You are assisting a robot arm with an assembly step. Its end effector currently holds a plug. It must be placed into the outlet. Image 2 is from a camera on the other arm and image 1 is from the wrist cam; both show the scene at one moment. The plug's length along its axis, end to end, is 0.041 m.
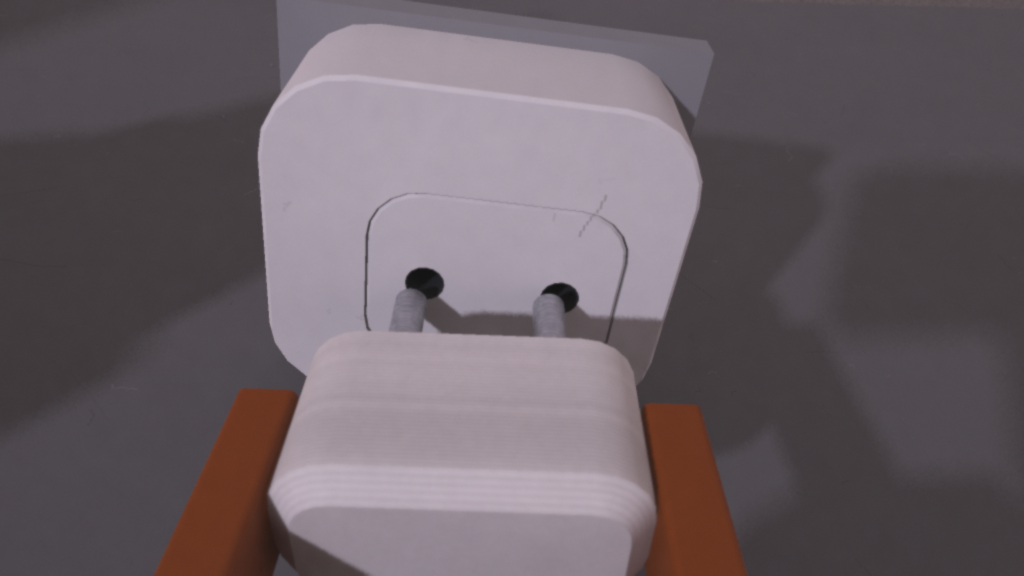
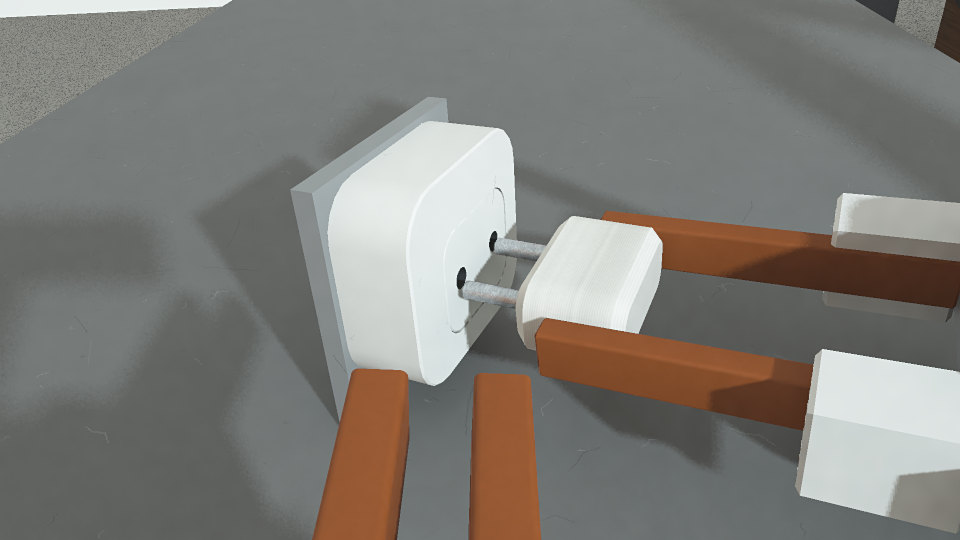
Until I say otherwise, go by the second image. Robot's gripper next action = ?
Turn the plug 5° clockwise, as seen from its back end. Move the plug 0.0017 m toward the top of the picture and 0.0008 m away from the viewer. Then slide it straight in.
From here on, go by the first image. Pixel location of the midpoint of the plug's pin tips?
(480, 301)
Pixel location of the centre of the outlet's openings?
(492, 291)
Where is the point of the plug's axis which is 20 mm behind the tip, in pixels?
(472, 402)
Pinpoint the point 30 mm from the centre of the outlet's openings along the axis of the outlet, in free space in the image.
(483, 452)
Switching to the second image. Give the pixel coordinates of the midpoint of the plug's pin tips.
(481, 266)
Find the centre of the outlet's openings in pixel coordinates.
(478, 258)
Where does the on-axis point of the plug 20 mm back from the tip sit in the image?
(557, 280)
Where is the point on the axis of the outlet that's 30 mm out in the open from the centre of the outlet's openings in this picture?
(593, 280)
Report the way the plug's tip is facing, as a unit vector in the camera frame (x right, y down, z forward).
[-0.91, -0.17, 0.39]
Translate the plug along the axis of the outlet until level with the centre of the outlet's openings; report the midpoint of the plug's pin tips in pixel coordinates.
(475, 265)
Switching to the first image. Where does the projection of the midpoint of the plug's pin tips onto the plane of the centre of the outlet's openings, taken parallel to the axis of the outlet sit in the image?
(480, 295)
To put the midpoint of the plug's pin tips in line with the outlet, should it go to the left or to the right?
right
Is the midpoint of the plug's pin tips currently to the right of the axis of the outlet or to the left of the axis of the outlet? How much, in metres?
0.0016 m left
